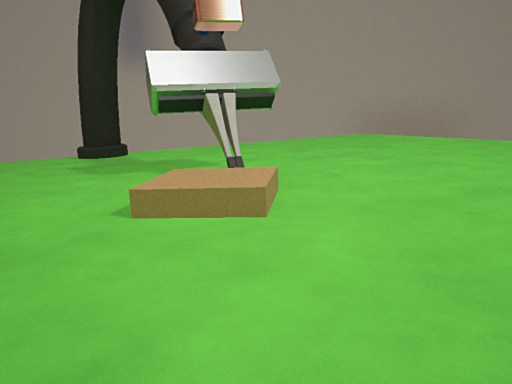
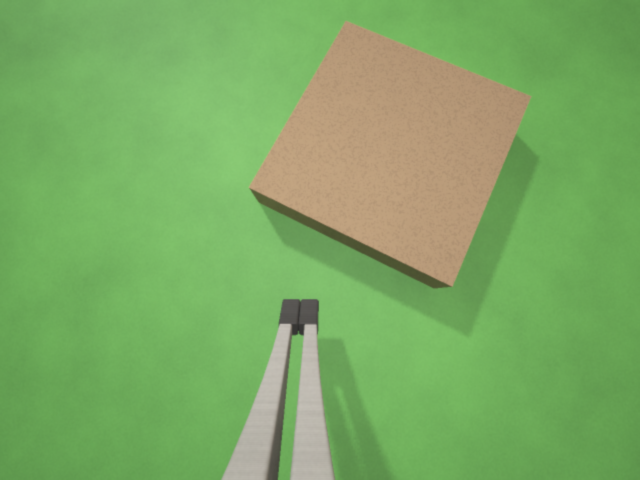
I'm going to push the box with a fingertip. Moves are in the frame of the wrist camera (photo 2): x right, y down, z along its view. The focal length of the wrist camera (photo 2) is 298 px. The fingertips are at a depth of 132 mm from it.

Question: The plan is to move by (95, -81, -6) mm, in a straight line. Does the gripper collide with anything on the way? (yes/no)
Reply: yes

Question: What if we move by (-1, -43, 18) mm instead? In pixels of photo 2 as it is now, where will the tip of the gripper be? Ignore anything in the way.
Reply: (300, 211)

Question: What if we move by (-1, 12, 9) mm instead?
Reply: (300, 326)
